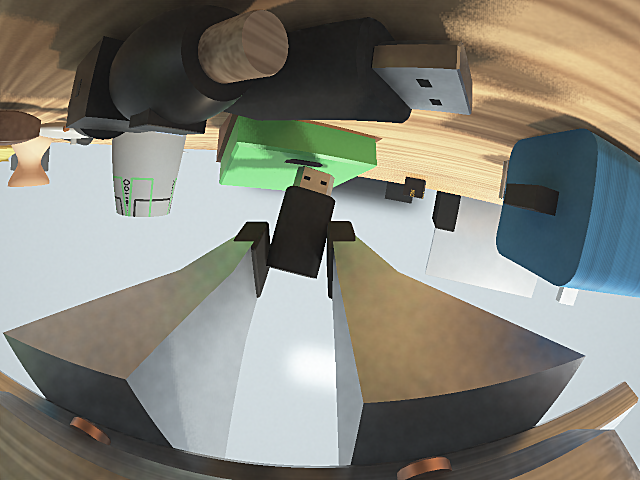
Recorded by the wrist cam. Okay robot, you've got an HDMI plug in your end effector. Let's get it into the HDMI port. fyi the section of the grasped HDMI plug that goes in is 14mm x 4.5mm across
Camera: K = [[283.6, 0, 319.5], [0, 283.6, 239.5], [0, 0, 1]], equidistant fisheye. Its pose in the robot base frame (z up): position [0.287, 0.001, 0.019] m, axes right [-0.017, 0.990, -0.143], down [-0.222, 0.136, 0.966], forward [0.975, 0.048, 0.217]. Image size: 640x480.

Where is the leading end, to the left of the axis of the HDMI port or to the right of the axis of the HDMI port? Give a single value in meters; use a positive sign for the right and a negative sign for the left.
0.0044

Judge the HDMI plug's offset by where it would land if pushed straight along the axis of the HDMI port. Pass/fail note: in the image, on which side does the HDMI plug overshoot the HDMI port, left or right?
Right

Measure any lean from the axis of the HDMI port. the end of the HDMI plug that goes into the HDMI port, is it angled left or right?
right

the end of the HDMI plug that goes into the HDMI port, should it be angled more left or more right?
left
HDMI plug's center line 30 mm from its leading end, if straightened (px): (316, 254)

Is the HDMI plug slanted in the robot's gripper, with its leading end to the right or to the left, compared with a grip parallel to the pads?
Right
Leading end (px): (316, 172)

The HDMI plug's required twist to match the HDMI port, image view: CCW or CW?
CW

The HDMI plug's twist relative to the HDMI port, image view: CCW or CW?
CCW

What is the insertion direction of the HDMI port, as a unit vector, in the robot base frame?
[0.30, -0.13, -0.95]
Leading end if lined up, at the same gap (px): (304, 170)

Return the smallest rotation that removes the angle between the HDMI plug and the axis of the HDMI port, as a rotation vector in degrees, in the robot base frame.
[-13, 5, -5]
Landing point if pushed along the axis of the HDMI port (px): (316, 164)

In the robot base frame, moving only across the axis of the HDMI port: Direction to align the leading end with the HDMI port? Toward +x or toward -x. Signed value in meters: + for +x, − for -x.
-0.0018
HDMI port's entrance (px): (304, 162)

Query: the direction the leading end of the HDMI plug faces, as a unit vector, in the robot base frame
[0.38, 0.11, -0.92]

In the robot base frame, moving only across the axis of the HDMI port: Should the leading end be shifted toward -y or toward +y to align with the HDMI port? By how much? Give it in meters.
-y, 0.0044 m
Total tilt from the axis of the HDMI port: 15°
